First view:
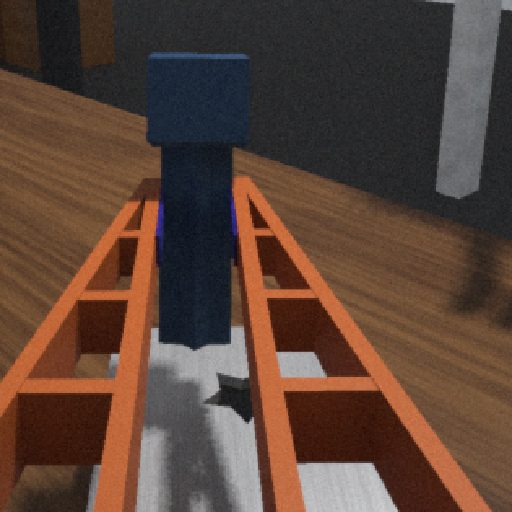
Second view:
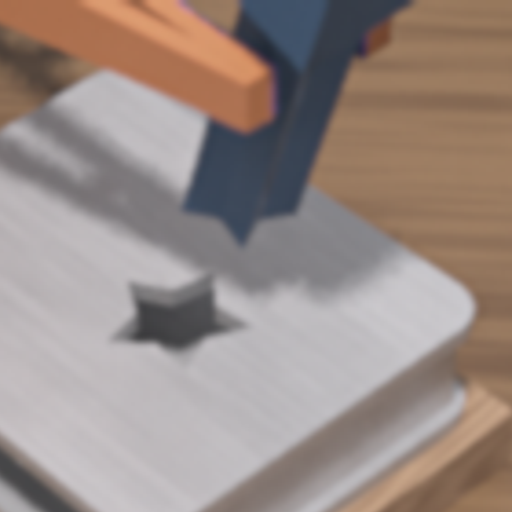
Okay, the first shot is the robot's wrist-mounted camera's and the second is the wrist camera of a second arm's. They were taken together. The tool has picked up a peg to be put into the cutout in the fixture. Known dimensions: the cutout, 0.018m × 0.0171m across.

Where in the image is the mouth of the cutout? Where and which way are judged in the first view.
[244, 394]
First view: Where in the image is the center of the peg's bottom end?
[194, 340]
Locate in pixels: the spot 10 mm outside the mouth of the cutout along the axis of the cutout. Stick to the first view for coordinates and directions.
[245, 352]
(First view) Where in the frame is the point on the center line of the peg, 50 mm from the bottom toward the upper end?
[197, 92]
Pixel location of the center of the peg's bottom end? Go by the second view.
[237, 196]
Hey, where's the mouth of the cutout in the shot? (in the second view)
[177, 317]
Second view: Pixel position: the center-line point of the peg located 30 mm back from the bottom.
[290, 31]
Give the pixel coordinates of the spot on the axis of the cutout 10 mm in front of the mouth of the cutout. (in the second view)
[174, 254]
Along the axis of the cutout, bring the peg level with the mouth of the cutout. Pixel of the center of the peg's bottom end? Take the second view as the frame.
[237, 279]
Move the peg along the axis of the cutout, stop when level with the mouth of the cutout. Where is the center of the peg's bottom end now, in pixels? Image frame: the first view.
[195, 394]
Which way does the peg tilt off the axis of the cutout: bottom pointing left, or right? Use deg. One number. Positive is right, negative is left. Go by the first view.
-1
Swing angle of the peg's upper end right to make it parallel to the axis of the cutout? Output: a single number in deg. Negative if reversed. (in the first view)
-1
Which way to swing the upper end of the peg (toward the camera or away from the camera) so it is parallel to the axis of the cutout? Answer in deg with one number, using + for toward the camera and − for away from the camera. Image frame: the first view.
19
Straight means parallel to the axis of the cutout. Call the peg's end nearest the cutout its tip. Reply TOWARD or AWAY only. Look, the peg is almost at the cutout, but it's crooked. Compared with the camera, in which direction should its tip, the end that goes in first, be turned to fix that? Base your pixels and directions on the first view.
AWAY
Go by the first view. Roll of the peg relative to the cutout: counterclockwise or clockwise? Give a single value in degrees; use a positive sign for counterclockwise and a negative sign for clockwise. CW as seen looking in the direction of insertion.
-1
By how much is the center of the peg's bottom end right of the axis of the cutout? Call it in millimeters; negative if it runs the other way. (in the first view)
-10
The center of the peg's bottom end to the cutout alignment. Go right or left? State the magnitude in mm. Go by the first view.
Right, 10 mm
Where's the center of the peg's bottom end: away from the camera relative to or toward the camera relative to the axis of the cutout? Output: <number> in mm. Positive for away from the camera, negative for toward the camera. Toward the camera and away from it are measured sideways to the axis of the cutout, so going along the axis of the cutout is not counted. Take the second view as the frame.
7
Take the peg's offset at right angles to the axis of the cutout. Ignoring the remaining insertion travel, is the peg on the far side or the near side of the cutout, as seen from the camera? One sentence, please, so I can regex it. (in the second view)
It is on the far side.
